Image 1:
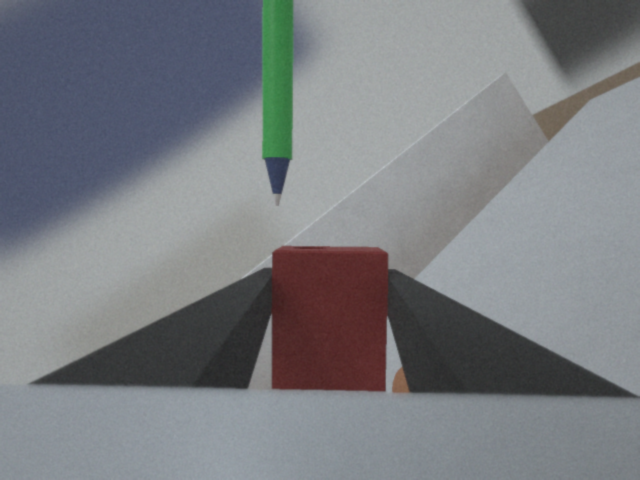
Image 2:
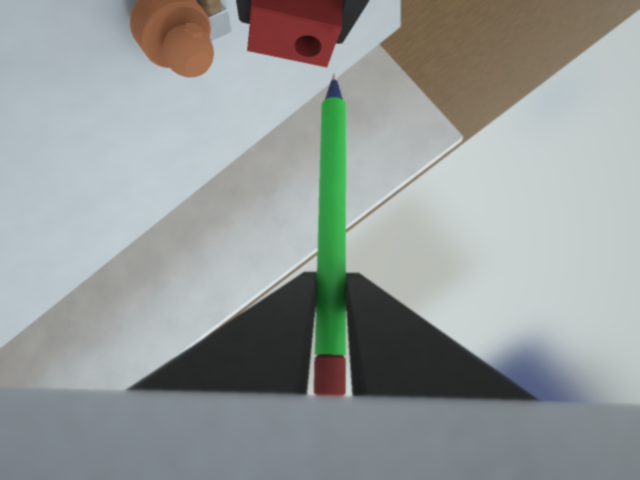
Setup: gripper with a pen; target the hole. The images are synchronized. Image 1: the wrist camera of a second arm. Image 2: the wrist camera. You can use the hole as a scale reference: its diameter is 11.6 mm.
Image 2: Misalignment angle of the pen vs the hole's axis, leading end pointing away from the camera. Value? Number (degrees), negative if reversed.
0
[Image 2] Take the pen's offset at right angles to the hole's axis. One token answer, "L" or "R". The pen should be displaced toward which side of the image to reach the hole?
L
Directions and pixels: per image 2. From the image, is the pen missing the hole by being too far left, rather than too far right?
No
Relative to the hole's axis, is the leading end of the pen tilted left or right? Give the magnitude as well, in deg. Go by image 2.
0°
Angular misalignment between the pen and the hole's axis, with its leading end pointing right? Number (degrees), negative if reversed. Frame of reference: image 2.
0
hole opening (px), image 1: (310, 247)
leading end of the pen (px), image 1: (277, 206)
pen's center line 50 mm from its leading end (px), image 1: (278, 54)
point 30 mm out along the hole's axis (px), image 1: (310, 159)
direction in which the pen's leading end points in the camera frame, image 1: [-0.01, 1.00, 0.05]
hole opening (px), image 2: (308, 46)
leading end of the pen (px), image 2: (334, 74)
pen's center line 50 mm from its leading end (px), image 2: (332, 182)
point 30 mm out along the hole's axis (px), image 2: (305, 105)
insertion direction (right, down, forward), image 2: [0.02, -0.94, 0.33]
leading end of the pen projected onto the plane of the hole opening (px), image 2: (334, 47)
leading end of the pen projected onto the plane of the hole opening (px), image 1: (276, 247)
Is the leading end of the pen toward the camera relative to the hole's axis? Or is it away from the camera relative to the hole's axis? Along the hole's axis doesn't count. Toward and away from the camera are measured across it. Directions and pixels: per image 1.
toward
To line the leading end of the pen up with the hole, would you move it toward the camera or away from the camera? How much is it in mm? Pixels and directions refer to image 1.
away, 1 mm
